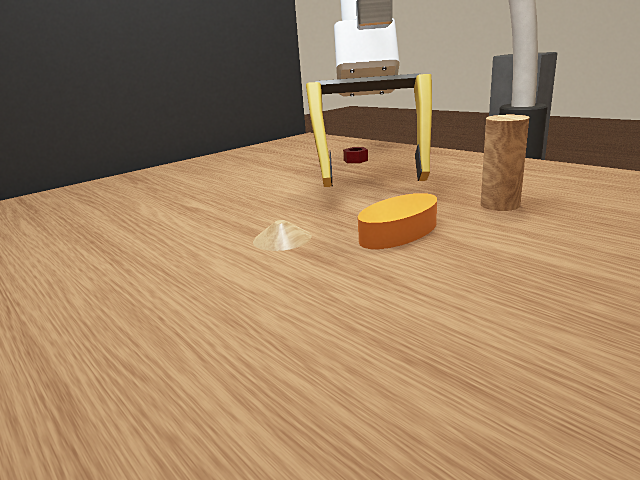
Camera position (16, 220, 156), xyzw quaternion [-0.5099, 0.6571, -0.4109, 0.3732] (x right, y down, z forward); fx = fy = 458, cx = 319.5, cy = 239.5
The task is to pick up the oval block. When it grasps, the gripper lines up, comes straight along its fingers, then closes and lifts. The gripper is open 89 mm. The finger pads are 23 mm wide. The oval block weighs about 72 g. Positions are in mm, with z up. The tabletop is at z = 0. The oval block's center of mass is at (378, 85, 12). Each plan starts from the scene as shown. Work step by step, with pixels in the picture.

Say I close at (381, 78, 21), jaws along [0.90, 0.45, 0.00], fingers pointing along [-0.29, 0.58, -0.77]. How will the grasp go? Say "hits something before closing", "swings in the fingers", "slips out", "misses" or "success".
Open fingertips: (369, 198) and (445, 219)
Their height above the table: 21 mm
Way in: clear.
The fingers overlap it by 13 mm from their tips.
Width at the pads: 46 mm
Once gripped, the pads press on it about 5° from head-on.
Weight: about 72 g
Center of mass: (398, 219)
The pads can hold that.
Answer: success

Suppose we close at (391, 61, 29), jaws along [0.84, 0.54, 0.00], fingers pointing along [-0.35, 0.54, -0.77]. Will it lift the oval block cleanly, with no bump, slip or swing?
Open fingertips: (379, 185) and (463, 201)
Their height above the table: 29 mm
Way in: clear.
The fingers overlap it by 2 mm from their tips.
They meet a corner or a slope.
That's too steep for friction to hold.
Answer: No.

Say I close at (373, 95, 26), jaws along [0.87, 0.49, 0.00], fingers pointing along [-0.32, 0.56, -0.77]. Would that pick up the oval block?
Open fingertips: (352, 197) and (432, 218)
Their height above the table: 26 mm
Way in: clear.
The fingers overlap it by 6 mm from their tips.
Width at the pads: 47 mm
Once gripped, the pads press on it head-on.
Weight: about 72 g
Center of mass: (398, 219)
The pads can hold that.
Answer: Yes.

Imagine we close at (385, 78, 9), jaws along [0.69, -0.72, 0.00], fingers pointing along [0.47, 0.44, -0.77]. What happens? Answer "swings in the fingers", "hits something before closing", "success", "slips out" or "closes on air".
Open fingertips: (379, 235) and (422, 203)
Their height above the table: 9 mm
Way in: a finger hits the oval block at (389, 221).
Answer: hits something before closing

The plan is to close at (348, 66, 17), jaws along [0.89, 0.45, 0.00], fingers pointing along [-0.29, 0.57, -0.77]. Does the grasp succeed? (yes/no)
Open fingertips: (393, 210) and (480, 235)
Their height above the table: 17 mm
Way in: a finger hits the oval block at (406, 197).
Answer: no
